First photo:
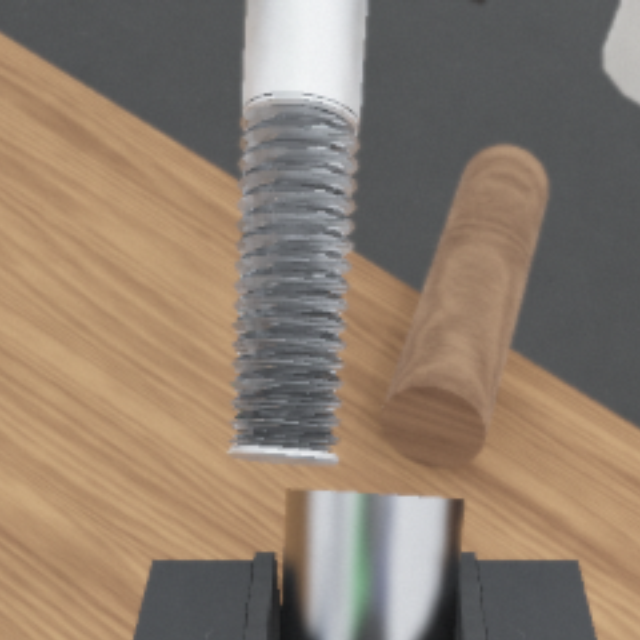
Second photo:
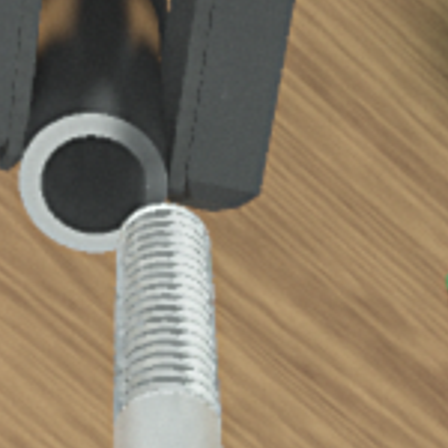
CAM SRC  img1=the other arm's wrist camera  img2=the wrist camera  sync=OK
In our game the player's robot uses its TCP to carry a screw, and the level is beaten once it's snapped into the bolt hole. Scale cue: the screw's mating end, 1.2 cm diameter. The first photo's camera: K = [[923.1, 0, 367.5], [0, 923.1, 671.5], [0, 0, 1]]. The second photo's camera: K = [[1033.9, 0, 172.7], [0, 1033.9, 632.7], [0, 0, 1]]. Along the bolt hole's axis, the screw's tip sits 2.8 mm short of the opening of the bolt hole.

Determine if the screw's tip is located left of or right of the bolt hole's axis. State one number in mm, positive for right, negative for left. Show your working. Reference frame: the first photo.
Leading end at x=283, y=460, bolt hole at x=375, y=493
Gap along the axis ≈ 2.8 mm
Pushed straight in, it lands at x=282, y=488
Its miss has a component of 93.3 px left
Scale that way ≈ 9.68 px/mm
Offset = 93.3 / 9.68 = 9.6 mm
Final answer: -9.6

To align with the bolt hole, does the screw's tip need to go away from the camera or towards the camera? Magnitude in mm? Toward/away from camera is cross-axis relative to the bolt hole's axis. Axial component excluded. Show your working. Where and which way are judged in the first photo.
The first photo: leading end at x=283, y=460, bolt hole at x=375, y=493
The second photo: leading end at x=163, y=243, bolt hole at x=93, y=186
Let g be the gap along the axis, d the offset away from the first photo's camera, and s the offset to the right in the first photo
s ≈ -9.6 mm
In the first photo it looks 2.8 mm out along the axis: 1.0 g = 2.8
In the second photo it looks 6.1 mm out along the axis: 0.51 g + 0.85 d - 0.13 s = 6.1
Solving: g = 2.8 mm, d = 4.0 mm
Final answer: towards, 4.0 mm

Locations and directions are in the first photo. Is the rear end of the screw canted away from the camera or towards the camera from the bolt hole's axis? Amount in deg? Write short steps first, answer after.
If it were straight, the screw would be seen about 92° from end-on
It's seen about 94° from end-on
Its rear end leans 94 - 92 = 2° away from the camera, so its leading end points towards the camera
Final answer: away, 2 deg
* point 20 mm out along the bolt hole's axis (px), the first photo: x=388, y=285
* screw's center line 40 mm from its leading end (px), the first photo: x=304, y=44
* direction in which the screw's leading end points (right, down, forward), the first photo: [-0.07, 0.99, 0.15]
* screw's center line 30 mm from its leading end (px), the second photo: x=167, y=411
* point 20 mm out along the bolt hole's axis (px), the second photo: x=91, y=286
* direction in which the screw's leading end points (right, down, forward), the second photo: [-0.02, -0.83, 0.56]
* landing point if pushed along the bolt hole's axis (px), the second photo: x=162, y=230

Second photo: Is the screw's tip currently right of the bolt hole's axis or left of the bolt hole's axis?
right

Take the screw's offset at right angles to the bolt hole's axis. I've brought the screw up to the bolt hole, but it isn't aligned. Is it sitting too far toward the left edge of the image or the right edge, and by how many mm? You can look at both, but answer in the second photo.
The right edge, 8.6 mm
